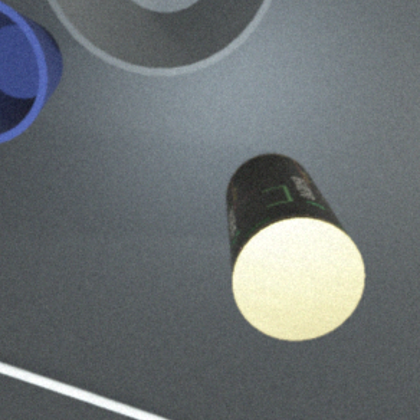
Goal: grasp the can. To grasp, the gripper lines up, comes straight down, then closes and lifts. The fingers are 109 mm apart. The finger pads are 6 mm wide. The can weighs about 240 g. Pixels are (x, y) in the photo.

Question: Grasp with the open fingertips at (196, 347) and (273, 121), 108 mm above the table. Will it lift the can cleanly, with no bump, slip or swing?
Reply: No
